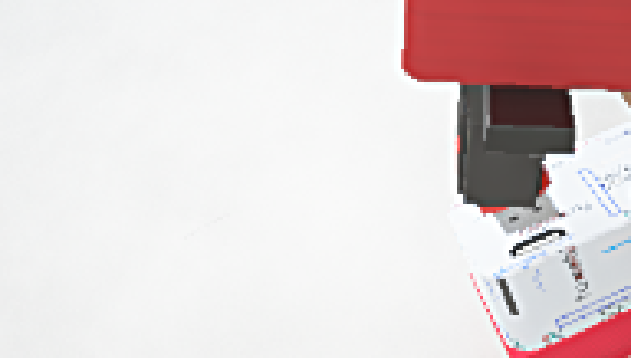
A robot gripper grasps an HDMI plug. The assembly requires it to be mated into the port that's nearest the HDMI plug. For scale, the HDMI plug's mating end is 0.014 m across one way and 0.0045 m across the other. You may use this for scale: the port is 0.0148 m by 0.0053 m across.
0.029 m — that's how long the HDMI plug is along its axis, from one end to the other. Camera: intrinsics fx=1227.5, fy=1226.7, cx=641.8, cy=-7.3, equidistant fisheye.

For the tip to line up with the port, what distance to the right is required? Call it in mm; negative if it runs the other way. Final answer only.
-0.8
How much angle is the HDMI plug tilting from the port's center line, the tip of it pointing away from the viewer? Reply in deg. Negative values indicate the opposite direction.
1.0
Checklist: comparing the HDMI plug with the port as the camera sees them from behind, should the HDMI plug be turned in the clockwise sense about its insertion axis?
No
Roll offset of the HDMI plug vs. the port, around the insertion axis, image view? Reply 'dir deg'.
cw 15.7
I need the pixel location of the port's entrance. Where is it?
(536, 241)
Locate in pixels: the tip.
(532, 220)
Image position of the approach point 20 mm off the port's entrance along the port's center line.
(512, 177)
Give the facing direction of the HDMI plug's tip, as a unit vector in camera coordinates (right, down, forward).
[0.38, 0.79, 0.48]
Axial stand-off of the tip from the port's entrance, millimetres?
5.9 mm
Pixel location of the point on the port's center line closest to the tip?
(529, 223)
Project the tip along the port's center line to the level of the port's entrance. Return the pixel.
(539, 239)
